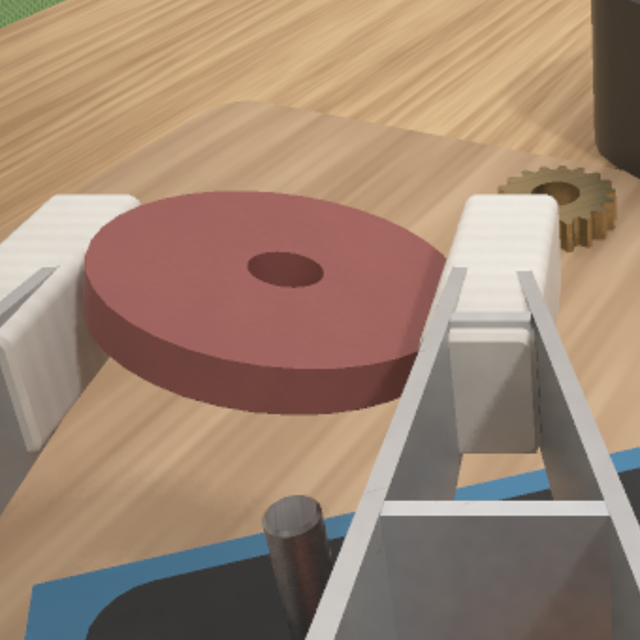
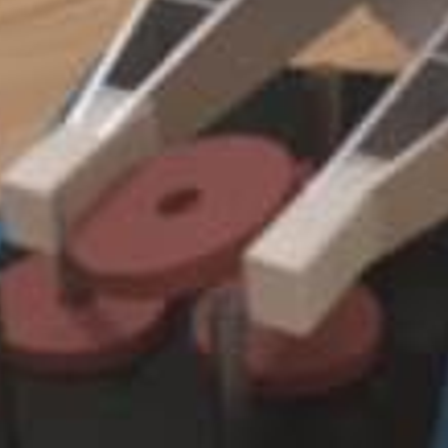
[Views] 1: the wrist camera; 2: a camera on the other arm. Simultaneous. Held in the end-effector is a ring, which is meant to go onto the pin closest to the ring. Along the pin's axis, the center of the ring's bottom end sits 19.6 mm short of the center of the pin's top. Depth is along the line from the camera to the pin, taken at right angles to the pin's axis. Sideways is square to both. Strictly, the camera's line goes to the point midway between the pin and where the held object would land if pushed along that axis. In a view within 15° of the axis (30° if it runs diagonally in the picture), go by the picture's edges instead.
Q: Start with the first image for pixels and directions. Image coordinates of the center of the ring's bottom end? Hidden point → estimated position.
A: (279, 313)
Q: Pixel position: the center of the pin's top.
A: (291, 512)
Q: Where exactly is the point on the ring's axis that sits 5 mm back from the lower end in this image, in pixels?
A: (285, 270)
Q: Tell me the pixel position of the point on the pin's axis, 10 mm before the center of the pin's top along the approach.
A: (274, 441)
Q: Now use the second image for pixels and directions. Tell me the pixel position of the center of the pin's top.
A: (226, 303)
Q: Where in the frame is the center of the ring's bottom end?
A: (190, 228)
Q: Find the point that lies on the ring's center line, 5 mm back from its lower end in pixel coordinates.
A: (179, 202)
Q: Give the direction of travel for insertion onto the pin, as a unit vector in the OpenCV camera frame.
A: [0.01, 0.88, 0.47]
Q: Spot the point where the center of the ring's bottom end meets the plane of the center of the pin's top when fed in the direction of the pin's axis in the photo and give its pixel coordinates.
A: (197, 332)
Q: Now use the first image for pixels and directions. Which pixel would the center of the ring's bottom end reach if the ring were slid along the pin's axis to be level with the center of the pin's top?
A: (310, 454)
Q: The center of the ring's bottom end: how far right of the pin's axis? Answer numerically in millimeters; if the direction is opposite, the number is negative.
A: 3.2
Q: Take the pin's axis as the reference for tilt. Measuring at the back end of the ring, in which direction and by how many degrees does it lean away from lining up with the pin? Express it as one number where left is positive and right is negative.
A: -17°
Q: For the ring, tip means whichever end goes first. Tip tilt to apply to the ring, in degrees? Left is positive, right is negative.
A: -17°
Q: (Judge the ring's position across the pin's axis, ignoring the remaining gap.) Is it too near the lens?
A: No
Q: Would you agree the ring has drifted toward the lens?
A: No
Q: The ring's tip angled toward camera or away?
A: toward
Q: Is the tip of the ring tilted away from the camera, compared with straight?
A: No
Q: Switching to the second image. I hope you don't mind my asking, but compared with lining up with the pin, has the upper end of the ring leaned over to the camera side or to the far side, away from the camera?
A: Far side
